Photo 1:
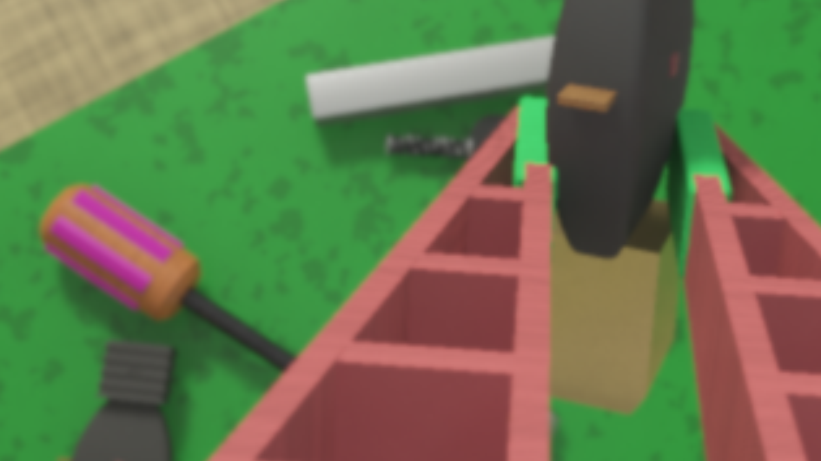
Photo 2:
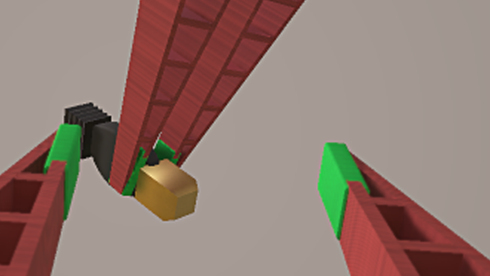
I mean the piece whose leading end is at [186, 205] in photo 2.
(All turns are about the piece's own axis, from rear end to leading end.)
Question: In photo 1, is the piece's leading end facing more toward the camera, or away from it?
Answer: away

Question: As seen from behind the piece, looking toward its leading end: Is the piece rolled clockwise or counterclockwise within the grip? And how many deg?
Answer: clockwise, 17.0°

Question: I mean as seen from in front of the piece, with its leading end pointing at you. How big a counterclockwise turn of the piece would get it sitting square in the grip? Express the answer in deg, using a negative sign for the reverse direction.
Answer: -17.0
